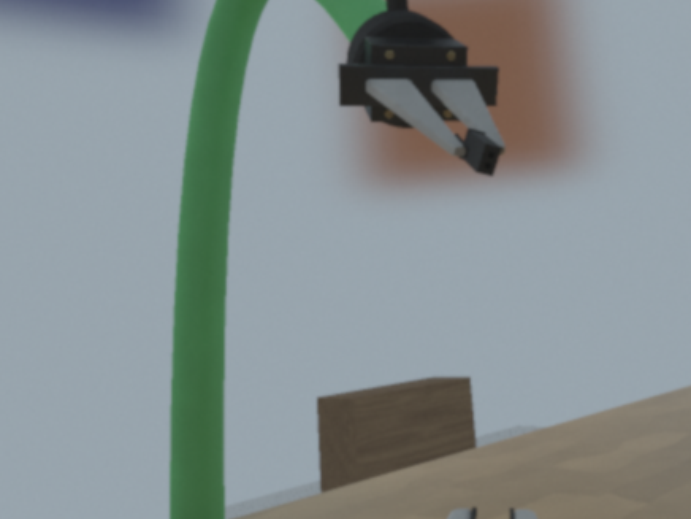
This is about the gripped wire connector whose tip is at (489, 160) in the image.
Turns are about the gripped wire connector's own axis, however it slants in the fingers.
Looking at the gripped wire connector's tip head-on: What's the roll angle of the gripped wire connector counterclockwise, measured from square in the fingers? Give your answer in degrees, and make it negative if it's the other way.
-16
